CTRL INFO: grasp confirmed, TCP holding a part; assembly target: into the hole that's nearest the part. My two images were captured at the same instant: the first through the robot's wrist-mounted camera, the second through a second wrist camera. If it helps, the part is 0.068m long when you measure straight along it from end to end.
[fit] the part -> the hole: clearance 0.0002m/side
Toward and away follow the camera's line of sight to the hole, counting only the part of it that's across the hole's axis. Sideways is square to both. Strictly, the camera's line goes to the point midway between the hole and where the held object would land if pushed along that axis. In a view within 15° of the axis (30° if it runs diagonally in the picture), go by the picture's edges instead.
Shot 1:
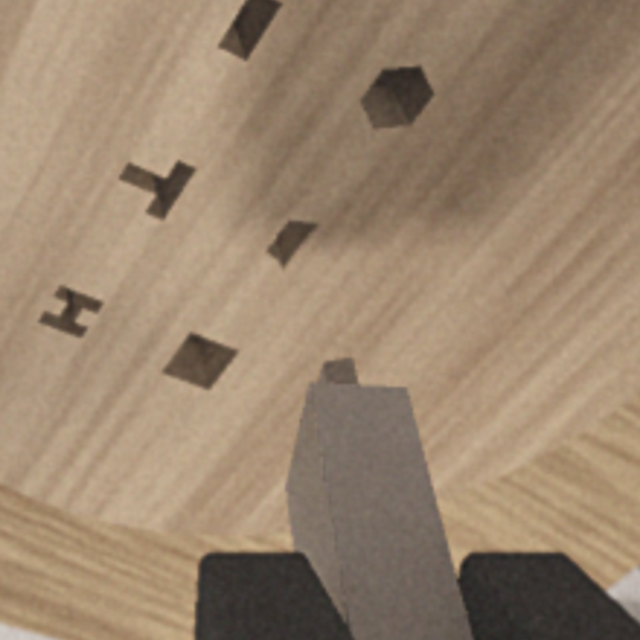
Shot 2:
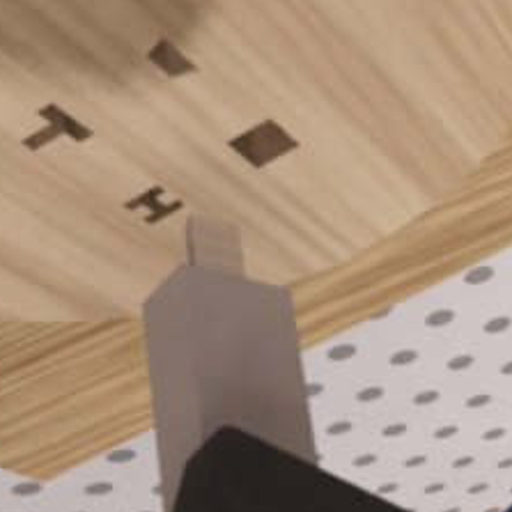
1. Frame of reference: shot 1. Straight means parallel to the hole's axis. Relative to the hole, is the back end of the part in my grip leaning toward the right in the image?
No
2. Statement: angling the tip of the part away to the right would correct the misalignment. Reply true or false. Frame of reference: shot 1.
false
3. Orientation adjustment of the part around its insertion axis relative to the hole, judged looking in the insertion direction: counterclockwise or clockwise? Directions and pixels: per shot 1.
clockwise
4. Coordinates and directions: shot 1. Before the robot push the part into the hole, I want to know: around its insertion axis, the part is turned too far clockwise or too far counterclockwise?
Too far counterclockwise
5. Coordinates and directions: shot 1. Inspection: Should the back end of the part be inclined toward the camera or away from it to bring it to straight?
The back end should be inclined 4° away from the camera.
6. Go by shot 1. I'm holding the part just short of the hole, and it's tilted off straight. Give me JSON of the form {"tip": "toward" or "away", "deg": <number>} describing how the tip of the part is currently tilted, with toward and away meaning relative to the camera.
{"tip": "away", "deg": 4}
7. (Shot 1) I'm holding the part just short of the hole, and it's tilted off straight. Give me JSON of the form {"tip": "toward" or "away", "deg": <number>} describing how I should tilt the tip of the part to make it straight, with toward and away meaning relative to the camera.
{"tip": "toward", "deg": 4}
